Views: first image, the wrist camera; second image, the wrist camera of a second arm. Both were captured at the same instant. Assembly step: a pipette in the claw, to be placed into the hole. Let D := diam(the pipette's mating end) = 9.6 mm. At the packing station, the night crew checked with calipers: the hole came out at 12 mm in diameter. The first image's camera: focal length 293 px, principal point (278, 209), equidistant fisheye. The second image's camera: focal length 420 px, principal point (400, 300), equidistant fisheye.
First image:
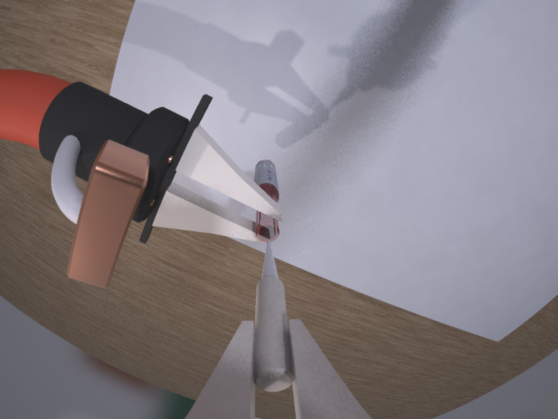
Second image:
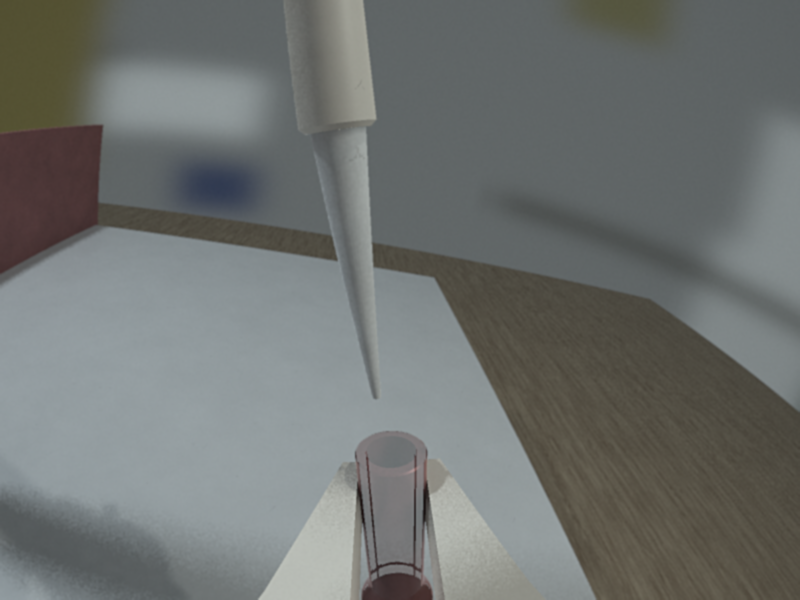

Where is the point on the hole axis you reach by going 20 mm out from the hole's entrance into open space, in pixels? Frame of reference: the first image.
(267, 247)
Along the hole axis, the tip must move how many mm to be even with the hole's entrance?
16.1 mm
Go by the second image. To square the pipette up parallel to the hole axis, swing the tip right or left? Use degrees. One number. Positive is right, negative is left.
-5.1
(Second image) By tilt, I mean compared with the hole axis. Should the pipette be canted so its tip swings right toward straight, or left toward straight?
Left
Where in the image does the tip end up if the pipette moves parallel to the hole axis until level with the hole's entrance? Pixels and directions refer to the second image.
(379, 453)
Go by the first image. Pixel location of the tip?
(268, 241)
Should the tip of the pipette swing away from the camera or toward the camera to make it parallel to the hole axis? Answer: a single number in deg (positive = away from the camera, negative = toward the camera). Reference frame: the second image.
-3.6
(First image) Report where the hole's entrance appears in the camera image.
(267, 232)
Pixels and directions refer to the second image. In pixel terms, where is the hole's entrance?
(391, 451)
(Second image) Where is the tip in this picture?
(376, 396)
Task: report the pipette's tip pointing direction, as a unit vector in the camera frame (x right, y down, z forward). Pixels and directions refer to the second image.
[0.10, 0.91, 0.39]
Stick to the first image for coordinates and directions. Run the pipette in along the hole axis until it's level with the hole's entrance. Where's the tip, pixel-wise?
(268, 229)
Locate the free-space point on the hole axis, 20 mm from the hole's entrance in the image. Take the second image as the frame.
(388, 378)
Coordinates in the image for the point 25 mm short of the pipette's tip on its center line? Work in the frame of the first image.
(269, 259)
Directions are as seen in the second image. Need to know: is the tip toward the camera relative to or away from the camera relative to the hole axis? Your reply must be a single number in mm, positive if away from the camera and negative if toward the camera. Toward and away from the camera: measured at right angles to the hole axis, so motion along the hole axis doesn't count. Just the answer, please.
-0.7
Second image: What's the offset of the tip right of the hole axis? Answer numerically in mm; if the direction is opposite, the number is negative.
-2.6
